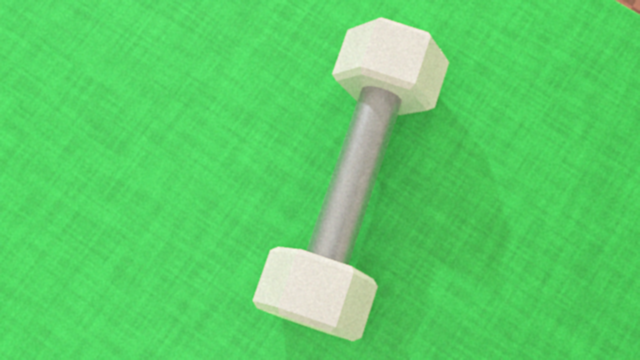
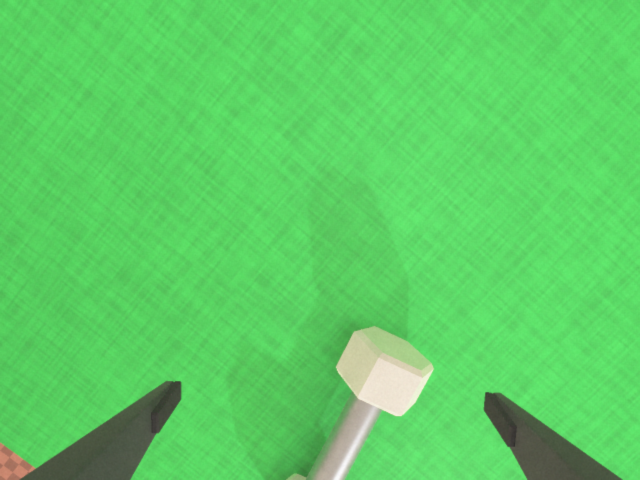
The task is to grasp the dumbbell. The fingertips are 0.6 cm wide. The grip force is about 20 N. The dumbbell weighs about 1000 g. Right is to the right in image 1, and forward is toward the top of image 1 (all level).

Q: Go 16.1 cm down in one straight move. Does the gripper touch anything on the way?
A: No.
